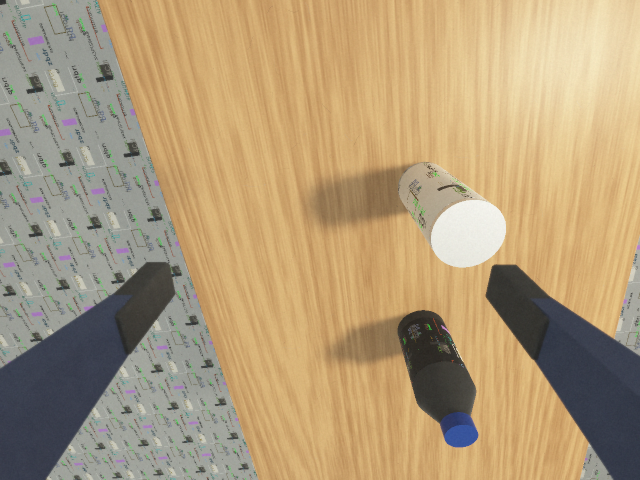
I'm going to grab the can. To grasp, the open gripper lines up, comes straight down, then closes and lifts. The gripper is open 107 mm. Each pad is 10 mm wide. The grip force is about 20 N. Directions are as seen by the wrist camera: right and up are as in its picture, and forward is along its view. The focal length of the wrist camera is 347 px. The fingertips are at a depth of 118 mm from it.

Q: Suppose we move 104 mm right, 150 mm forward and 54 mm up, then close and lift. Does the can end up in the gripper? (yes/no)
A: no

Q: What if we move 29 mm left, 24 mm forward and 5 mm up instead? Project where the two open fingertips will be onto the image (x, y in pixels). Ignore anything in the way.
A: (128, 259) and (388, 261)
